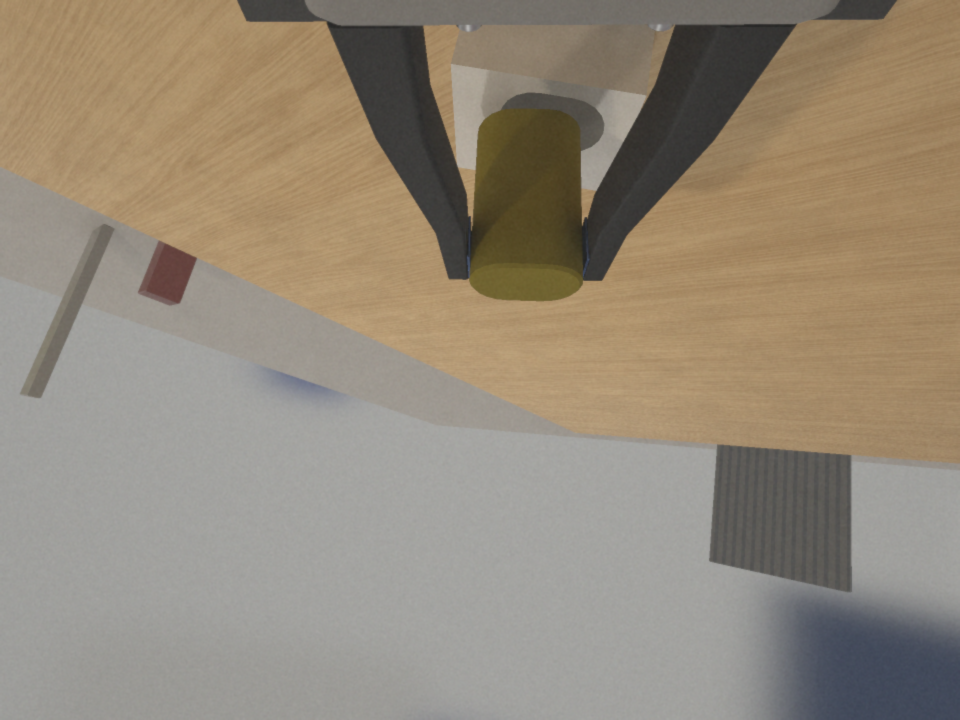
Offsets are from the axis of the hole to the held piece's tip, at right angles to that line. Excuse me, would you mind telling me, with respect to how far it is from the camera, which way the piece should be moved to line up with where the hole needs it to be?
Nearer the camera
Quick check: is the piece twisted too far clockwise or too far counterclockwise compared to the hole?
counterclockwise
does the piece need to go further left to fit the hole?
no
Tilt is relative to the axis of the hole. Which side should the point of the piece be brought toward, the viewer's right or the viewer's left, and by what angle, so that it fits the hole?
The viewer's right, 8°
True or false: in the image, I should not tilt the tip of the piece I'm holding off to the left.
True
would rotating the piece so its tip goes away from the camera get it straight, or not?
no
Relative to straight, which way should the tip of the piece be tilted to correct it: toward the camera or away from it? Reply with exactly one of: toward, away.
toward
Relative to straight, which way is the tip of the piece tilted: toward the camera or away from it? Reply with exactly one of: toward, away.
away
